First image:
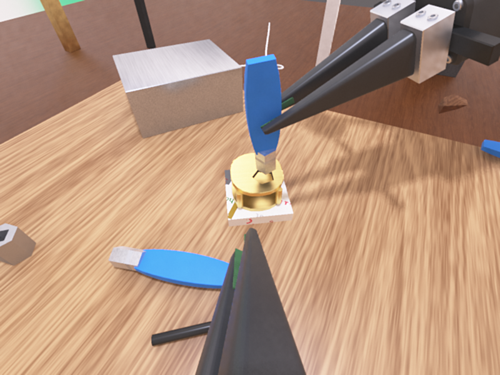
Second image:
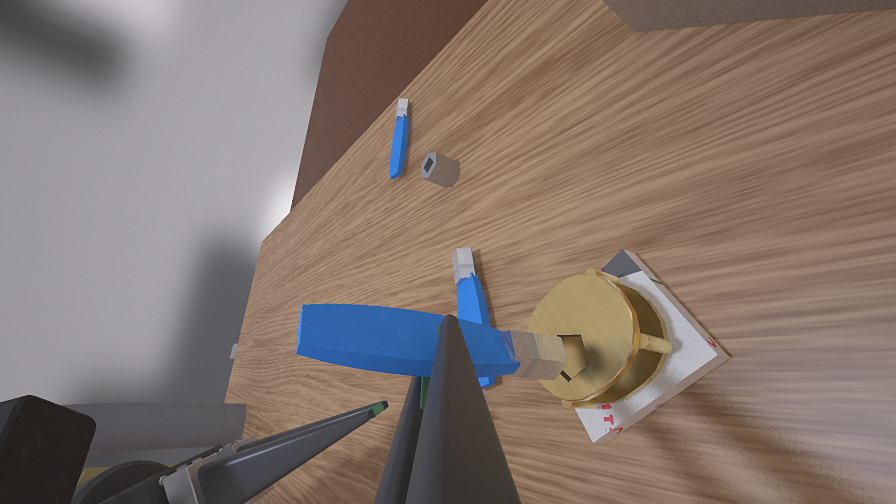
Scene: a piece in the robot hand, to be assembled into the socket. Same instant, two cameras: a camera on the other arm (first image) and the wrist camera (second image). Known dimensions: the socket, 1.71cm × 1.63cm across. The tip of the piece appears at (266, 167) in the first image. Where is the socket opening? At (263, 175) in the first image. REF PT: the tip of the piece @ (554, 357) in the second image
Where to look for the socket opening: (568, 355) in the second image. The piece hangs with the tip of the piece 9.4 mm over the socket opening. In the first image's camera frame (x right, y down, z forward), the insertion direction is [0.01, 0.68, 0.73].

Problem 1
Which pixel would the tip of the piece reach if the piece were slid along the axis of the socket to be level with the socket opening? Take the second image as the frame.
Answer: (570, 359)

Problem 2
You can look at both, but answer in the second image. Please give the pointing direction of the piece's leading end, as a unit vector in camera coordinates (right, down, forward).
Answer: [0.89, 0.20, 0.41]

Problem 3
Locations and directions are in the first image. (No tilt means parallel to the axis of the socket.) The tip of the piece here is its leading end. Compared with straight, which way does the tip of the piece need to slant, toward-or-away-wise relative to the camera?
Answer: Toward the camera

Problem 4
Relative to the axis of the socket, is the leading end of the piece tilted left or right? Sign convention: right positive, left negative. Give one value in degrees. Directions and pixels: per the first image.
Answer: 4

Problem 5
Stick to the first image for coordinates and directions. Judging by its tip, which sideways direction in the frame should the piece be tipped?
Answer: Left

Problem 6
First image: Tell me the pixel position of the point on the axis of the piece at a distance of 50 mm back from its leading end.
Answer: (263, 116)

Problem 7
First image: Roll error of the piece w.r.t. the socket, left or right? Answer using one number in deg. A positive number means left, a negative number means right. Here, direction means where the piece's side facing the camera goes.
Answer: -6

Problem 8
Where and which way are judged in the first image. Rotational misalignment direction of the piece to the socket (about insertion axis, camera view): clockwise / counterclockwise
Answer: counterclockwise

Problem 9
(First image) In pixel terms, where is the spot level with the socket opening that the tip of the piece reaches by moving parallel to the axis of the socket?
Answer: (265, 175)

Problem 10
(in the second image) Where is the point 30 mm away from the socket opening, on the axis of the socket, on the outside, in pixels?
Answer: (510, 346)

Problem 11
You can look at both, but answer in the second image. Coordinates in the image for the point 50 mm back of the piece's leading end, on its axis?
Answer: (425, 342)

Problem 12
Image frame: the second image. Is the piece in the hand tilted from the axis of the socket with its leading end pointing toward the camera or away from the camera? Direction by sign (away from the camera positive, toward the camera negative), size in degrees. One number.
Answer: -10
